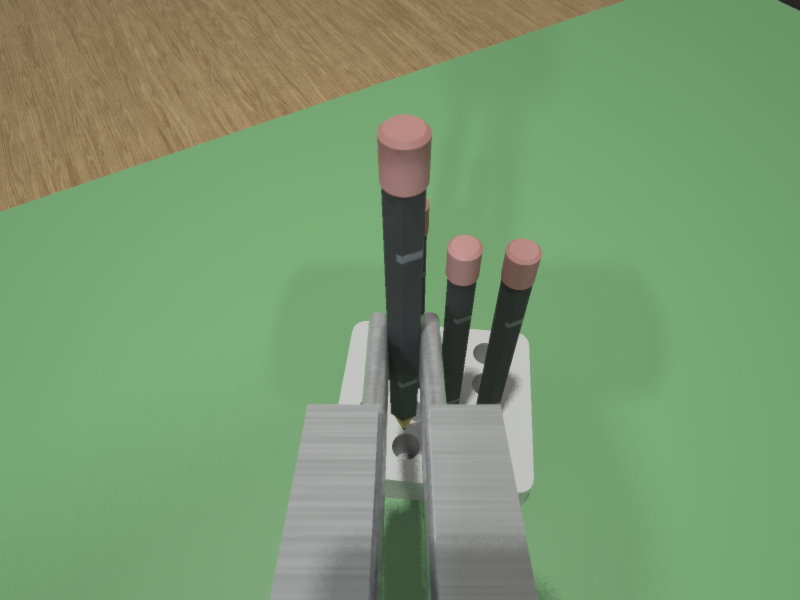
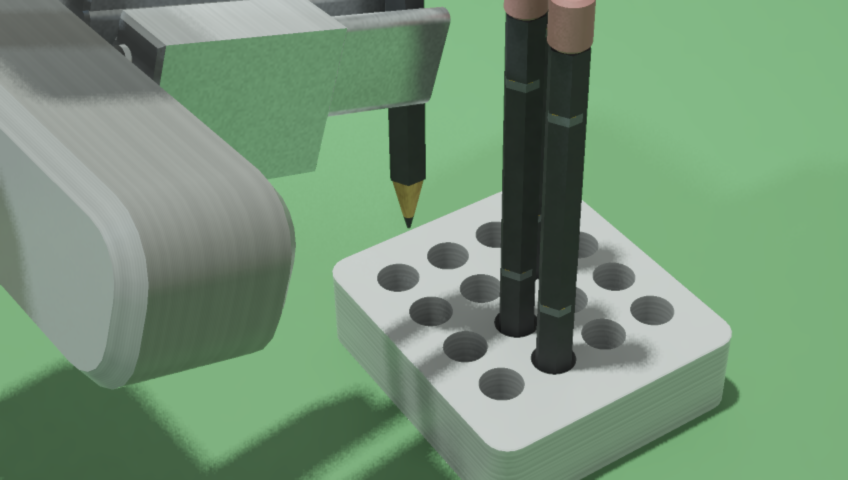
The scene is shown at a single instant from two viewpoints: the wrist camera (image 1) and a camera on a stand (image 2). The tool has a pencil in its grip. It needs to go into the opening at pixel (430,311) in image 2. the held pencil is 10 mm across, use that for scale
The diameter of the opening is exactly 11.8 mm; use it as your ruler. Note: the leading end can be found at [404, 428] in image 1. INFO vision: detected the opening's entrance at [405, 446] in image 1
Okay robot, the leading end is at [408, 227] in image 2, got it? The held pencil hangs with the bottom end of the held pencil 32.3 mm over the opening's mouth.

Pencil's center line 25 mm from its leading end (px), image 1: [404, 397]
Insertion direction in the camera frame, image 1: [0.02, 0.60, 0.80]
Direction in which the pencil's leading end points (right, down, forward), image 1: [0.01, 0.60, 0.80]
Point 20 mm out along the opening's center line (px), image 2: [429, 254]
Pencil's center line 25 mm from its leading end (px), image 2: [407, 147]
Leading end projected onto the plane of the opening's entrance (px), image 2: [411, 321]
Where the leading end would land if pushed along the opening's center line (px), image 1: [405, 461]
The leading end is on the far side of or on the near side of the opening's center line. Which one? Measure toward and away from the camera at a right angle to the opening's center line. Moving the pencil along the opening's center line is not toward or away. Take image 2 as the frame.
Near side
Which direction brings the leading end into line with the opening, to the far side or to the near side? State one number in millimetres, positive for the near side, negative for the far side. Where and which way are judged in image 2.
-3.6
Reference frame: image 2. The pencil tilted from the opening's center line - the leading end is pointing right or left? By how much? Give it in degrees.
0 degrees
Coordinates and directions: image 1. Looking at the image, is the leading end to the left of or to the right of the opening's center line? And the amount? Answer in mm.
0.5 mm left
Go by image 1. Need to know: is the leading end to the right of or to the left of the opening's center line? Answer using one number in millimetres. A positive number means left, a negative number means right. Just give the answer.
0.5
